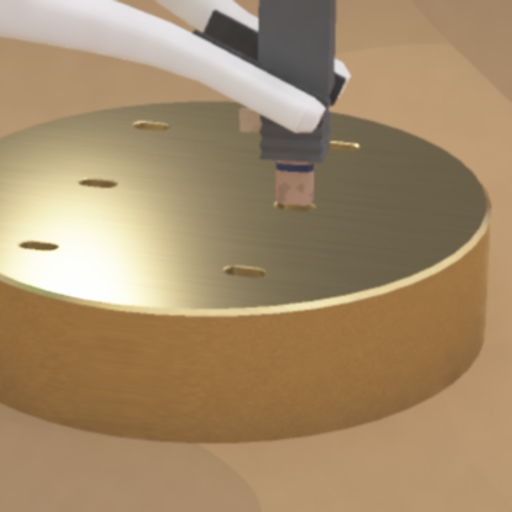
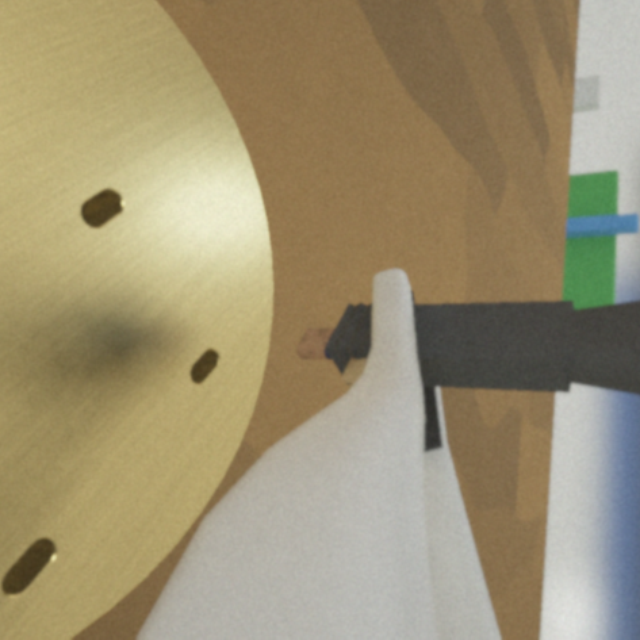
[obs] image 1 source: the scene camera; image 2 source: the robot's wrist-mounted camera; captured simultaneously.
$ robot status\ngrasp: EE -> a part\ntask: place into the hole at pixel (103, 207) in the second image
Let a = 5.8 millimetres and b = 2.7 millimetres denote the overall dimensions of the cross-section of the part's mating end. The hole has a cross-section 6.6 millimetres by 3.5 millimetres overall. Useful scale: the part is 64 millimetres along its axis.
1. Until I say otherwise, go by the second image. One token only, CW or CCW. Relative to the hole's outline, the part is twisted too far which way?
CCW
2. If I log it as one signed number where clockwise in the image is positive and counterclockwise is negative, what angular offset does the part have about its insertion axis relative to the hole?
-7°
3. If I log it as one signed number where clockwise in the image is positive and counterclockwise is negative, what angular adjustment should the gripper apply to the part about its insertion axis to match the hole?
7°
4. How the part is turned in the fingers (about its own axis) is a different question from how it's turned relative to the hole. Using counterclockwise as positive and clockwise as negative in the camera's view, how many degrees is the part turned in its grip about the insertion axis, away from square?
+7°
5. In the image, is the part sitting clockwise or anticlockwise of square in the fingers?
anticlockwise
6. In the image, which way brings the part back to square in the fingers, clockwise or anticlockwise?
clockwise
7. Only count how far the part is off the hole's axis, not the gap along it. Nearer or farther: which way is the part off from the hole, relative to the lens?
Farther
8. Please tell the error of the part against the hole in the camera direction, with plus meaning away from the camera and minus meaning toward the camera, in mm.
+23.8 mm
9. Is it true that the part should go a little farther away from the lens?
No
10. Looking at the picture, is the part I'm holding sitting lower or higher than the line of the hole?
lower
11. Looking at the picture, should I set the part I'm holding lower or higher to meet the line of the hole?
higher
